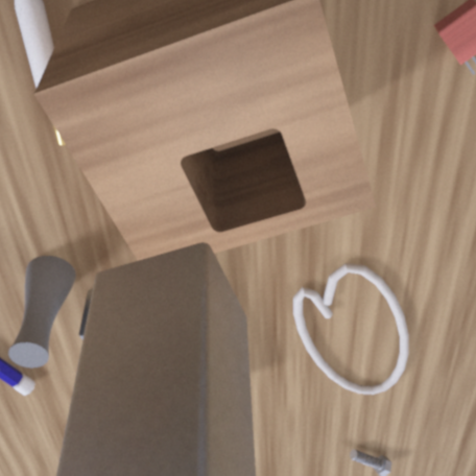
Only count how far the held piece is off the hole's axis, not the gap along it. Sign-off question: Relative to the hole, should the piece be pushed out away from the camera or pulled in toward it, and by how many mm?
In toward the camera, 1.3 mm

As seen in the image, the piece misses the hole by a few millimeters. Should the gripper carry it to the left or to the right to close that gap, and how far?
To the right, 17.7 mm
